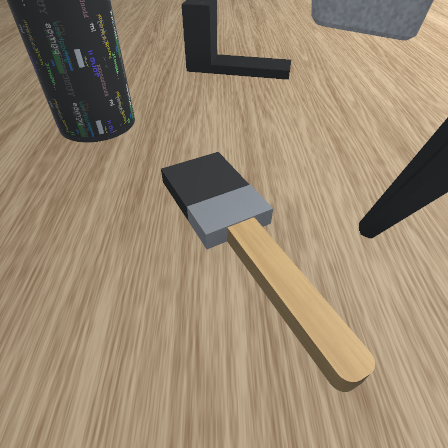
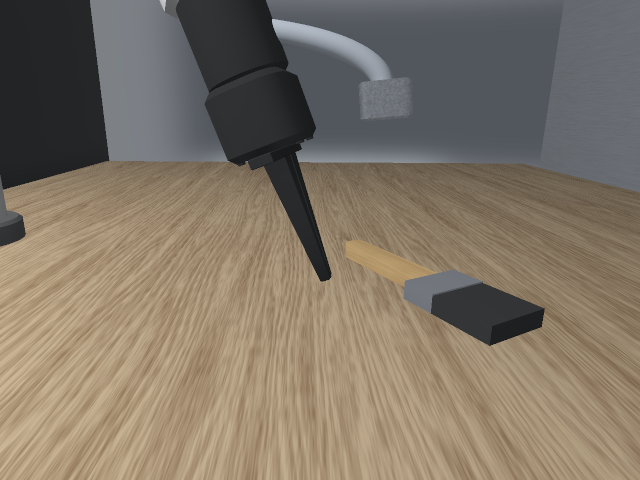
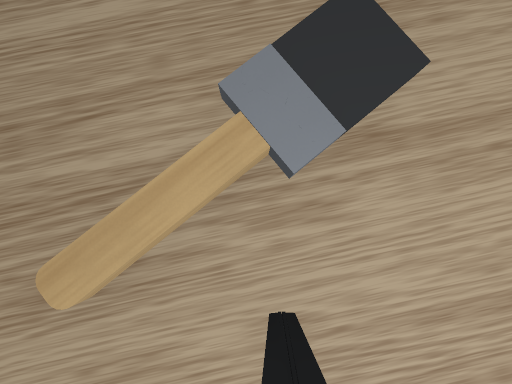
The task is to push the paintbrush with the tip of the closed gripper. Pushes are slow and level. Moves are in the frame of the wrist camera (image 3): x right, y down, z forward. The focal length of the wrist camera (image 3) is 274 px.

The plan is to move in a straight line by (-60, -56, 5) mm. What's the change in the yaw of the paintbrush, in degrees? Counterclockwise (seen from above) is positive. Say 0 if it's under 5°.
-22
